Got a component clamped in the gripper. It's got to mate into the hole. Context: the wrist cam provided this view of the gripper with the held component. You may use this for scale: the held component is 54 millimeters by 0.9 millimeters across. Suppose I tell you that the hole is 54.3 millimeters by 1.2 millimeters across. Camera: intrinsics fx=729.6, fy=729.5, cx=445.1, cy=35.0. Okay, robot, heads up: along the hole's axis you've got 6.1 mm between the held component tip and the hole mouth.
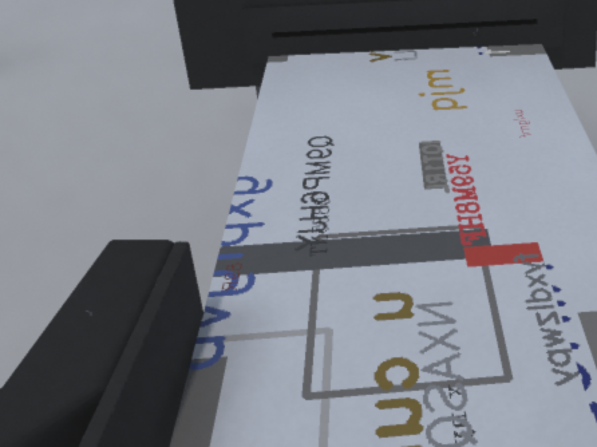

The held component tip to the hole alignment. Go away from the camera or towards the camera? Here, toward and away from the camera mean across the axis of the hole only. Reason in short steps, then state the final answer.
Tip at [407, 51], hole at [406, 28]
Gap along the axis ≈ 6.1 mm
Pushed straight in, it lands at [406, 39]
Its miss has a component of 10.8 px away from the camera
Scale that way ≈ 4.46 px/mm
Offset = 10.8 / 4.46 = 2.4 mm
Final answer: Towards

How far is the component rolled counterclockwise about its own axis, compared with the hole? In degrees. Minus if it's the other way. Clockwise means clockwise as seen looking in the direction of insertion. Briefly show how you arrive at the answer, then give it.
Across its tip, its midline runs from [276, 57] to [534, 45]
Matched to the hole, that would run from [276, 60] to [534, 43]
So it's rolled about 1° clockwise
Final answer: -1

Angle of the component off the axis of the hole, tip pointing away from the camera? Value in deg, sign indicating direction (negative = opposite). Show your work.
If it were straight, the component would be seen about 25° from end-on
It's seen about 27° from end-on
Its back end leans 27 - 25 = 2° away from the camera, so its tip points towards the camera
Final answer: -2
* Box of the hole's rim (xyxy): [277, 19, 532, 37]
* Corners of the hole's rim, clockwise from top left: [277, 32], [532, 19], [532, 24], [277, 37]
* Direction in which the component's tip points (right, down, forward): [-0.10, -0.43, 0.90]
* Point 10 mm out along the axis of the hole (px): [407, 48]
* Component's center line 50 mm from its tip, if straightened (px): [416, 208]
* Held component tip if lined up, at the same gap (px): [406, 40]
